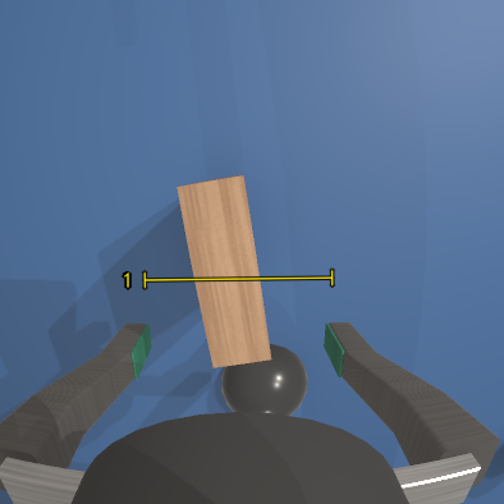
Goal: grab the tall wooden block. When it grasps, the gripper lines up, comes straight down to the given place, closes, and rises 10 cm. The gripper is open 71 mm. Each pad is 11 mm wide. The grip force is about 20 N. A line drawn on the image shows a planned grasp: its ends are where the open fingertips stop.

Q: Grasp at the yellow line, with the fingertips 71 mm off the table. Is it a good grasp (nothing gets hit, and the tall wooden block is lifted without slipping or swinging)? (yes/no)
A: yes
